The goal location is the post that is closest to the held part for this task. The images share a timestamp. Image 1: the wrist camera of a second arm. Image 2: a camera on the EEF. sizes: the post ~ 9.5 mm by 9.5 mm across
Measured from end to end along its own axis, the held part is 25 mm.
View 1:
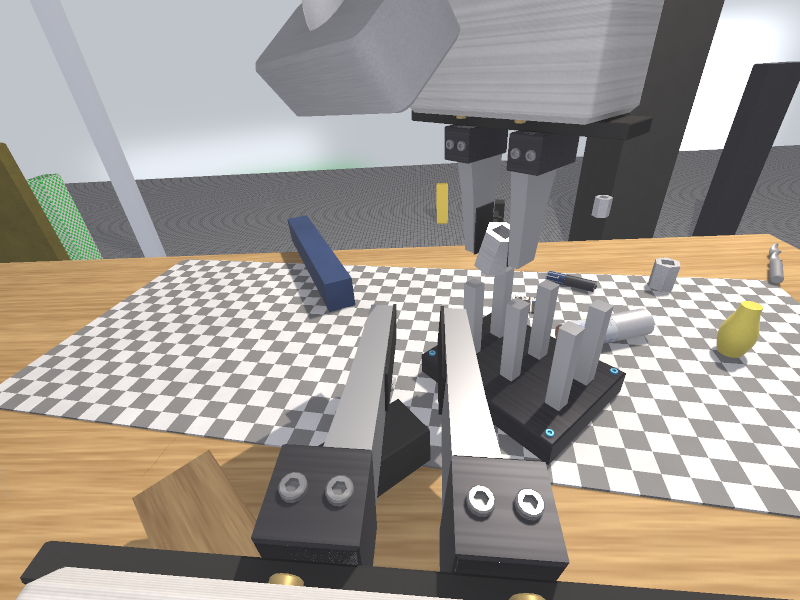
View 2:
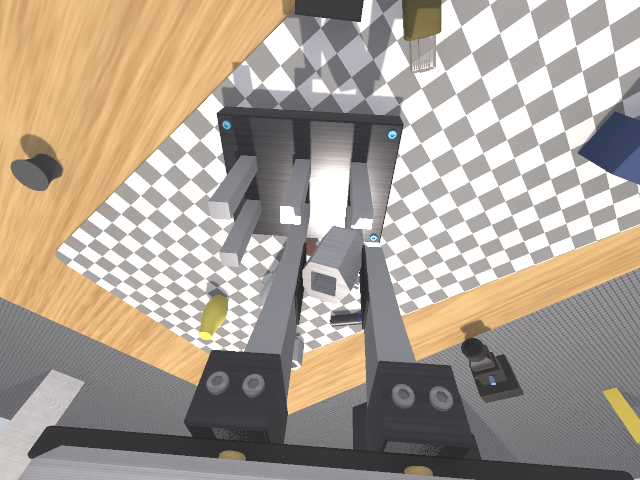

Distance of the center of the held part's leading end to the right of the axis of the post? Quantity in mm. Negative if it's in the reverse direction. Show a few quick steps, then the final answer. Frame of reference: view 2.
Leading end at (344, 245), post at (362, 220)
Gap along the axis ≈ 13.9 mm
Pushed straight on, it lands at (344, 226)
Its miss has a component of 18.2 px left
Scale that way ≈ 2.17 px/mm
Offset = 18.2 / 2.17 = 8.4 mm
So: -8.4
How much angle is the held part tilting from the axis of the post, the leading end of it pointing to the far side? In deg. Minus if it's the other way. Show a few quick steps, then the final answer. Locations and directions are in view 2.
Leading end at (344, 245)
20 mm back along its center line: (328, 275)
If it were straight, that would be at (344, 277)
The difference has a component of 1.6 px to the near side
At about 1.9 px/mm, that's 1.6 / 1.9 = 0.8 mm
Its rear end leans asin(0.8 / 20) = 2° that way, so its leading end points to the far side
So: +2
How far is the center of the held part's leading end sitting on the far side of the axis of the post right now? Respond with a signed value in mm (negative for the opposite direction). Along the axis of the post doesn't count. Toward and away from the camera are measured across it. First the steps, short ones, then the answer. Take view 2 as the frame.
View 2: leading end at (344, 245), post at (362, 220)
View 1: leading end at (490, 265), post at (474, 283)
Let g be the gap along the axis, d the offset away from view 2's camera, and s the offset to the right in view 2
s ≈ -8.4 mm
In view 2 it looks 10.0 mm out along the axis: 0.56 g + 0.83 d + 0.04 s = 10.0
In view 1 it looks 11.2 mm out along the axis: 0.87 g + 0.42 d + 0.27 s = 11.2
Solving: g = 14.0 mm, d = 3.0 mm
So: +3.0
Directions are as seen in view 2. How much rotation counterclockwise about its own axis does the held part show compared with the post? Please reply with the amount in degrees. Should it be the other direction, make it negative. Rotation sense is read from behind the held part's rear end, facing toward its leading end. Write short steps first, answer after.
Across its leading end, its midline runs from (322, 240) to (366, 250)
Matched to the post, that would run from (322, 239) to (366, 251)
So it's rolled about 2° counterclockwise
So: +2
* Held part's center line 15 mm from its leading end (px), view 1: (497, 246)
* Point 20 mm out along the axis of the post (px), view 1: (475, 254)
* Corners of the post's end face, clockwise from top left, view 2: (352, 210), (374, 212), (371, 229), (350, 228)
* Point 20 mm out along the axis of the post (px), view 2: (364, 247)
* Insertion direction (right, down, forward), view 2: [0.07, -0.61, 0.79]
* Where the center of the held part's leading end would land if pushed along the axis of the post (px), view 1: (488, 285)
